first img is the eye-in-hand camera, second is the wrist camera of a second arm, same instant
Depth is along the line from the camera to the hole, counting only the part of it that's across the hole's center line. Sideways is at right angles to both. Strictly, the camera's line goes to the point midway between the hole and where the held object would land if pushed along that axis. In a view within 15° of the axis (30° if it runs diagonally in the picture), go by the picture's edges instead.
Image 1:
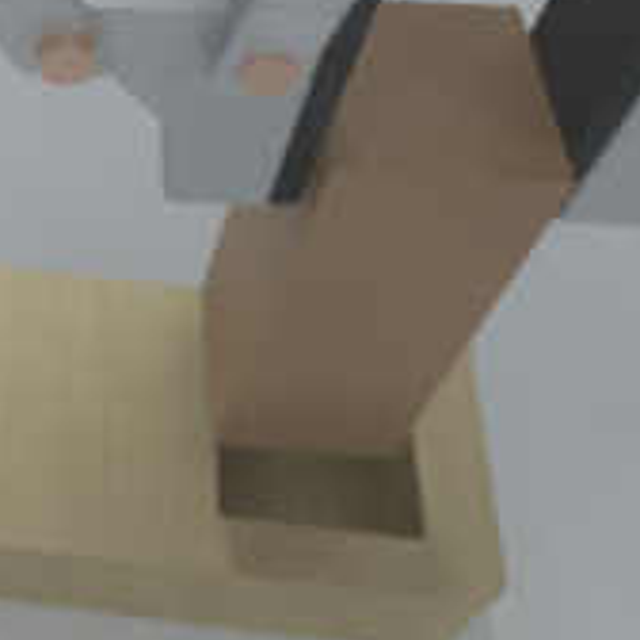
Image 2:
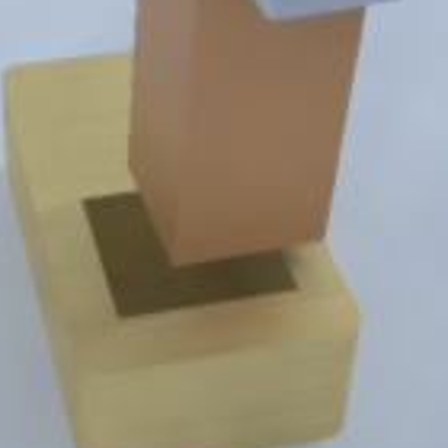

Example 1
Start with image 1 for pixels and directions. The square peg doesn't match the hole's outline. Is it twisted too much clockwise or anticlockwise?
anticlockwise

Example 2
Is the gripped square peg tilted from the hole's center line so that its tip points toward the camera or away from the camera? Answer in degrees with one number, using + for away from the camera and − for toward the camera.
-2

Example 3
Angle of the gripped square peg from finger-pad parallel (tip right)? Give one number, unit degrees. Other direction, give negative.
-1

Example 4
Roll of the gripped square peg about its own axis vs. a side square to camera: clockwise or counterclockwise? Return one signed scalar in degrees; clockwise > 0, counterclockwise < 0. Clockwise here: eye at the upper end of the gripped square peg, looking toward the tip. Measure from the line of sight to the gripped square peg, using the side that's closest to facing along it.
-28

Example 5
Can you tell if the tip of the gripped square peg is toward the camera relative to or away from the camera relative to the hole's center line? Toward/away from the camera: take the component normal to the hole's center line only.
Away

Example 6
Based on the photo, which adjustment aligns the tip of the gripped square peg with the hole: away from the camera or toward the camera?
Toward
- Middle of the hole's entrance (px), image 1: (314, 430)
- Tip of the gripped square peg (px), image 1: (291, 370)
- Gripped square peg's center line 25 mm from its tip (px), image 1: (348, 253)
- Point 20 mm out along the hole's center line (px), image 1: (358, 351)
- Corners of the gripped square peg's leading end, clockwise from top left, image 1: (200, 290), (364, 301), (392, 457), (213, 445)
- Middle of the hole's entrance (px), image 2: (185, 242)
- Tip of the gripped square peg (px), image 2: (223, 201)
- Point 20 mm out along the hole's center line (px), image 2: (191, 116)
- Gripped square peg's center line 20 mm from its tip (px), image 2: (237, 74)
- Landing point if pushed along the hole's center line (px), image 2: (221, 221)
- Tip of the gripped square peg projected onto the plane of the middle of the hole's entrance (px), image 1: (285, 382)
